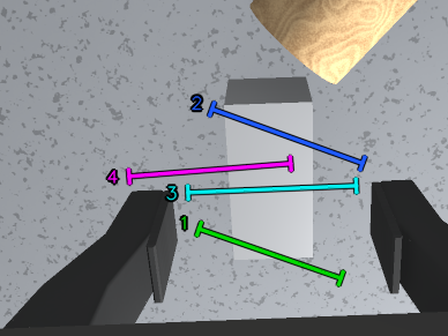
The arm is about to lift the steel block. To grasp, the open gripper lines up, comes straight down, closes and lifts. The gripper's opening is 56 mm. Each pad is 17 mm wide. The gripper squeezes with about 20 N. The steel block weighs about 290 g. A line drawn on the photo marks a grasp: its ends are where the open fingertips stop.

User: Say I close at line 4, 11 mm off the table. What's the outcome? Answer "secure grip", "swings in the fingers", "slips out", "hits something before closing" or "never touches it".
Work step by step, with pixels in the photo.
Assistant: Open fingertips: [129, 176] and [290, 163]
Way in: a finger hits the steel block at [296, 205].
Answer: hits something before closing
